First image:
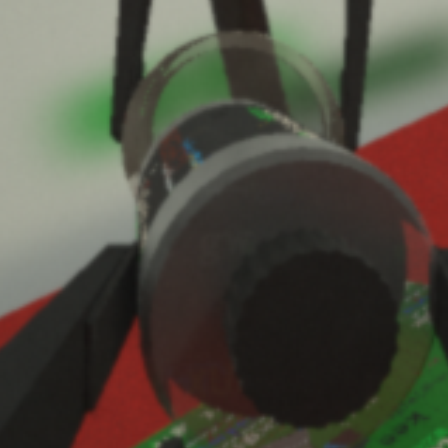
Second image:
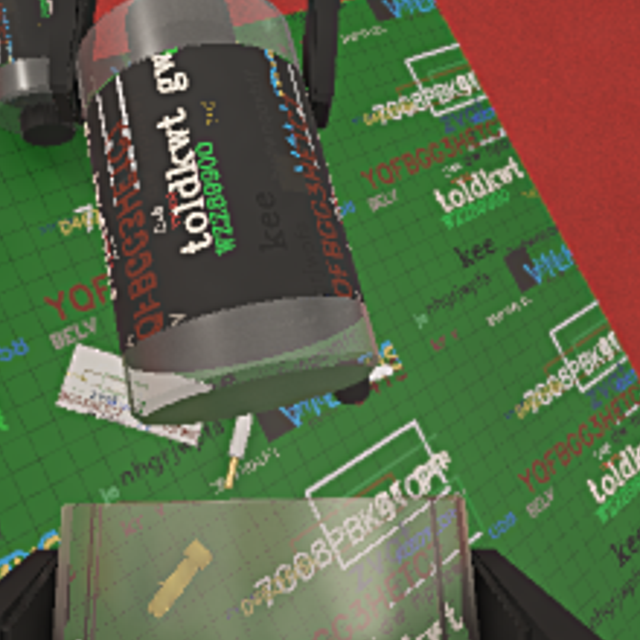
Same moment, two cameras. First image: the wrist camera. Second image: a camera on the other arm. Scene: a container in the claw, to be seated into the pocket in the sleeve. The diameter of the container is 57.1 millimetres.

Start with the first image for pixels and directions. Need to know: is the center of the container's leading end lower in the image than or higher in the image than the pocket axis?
lower
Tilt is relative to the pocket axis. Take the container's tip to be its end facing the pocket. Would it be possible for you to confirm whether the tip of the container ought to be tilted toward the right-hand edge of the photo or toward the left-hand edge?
It ought to be tilted toward the right-hand edge.
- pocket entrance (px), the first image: (233, 142)
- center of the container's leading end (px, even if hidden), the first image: (229, 190)
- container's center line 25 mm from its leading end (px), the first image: (242, 211)
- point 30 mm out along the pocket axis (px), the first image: (228, 159)
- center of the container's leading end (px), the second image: (259, 398)
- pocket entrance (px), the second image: (263, 501)
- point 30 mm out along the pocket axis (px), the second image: (261, 353)
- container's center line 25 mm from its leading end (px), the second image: (236, 294)
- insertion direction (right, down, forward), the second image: [0.02, 0.95, -0.32]
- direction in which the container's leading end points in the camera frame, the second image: [0.22, 0.93, -0.31]
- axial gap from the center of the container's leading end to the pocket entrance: 0.0222 m
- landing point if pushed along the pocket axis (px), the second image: (260, 501)
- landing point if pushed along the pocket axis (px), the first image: (233, 175)
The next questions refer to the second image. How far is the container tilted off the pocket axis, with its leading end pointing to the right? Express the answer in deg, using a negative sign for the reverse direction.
+11.3
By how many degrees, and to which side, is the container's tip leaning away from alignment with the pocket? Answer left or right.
11.3 degrees, right
